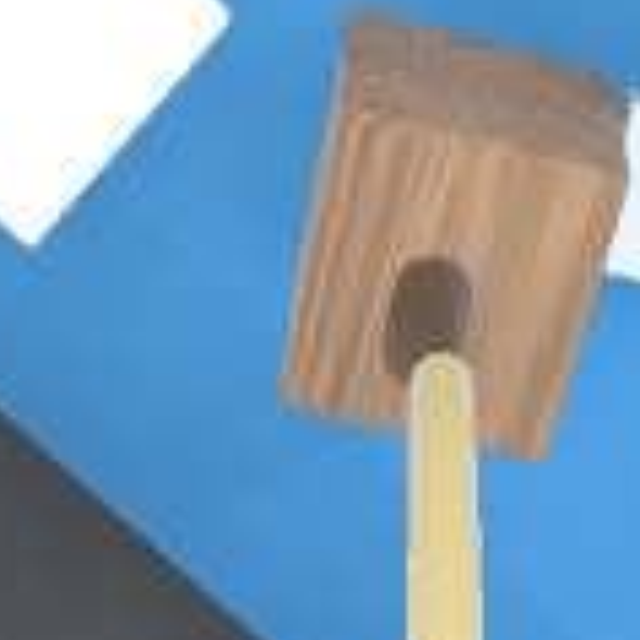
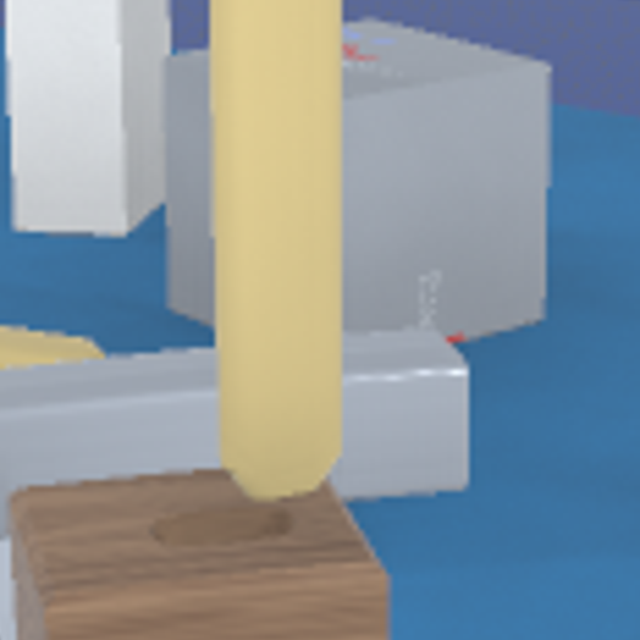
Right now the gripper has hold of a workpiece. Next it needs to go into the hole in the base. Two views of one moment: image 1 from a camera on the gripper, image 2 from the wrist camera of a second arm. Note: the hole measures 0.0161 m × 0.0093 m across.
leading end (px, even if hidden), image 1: [442, 394]
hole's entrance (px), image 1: [426, 323]
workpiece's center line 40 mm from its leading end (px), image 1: [444, 567]
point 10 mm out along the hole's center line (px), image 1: [426, 360]
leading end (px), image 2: [282, 488]
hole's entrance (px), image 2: [223, 525]
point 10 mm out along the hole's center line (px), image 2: [221, 438]
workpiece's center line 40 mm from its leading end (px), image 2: [277, 130]
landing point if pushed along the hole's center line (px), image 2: [282, 507]
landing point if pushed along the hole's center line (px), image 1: [441, 386]
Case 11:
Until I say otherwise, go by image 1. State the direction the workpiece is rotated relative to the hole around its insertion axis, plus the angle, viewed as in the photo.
counterclockwise, 14°
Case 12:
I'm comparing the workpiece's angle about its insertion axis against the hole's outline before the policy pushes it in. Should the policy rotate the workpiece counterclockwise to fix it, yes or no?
No.
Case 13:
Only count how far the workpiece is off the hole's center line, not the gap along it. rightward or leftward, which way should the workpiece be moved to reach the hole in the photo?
leftward
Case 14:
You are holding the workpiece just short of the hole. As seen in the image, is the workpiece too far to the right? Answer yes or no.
Yes
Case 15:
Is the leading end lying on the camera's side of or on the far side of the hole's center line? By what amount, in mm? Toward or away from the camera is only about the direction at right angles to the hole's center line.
far side, 7.8 mm
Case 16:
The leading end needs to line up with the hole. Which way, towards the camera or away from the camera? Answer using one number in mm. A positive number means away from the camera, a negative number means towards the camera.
-7.8
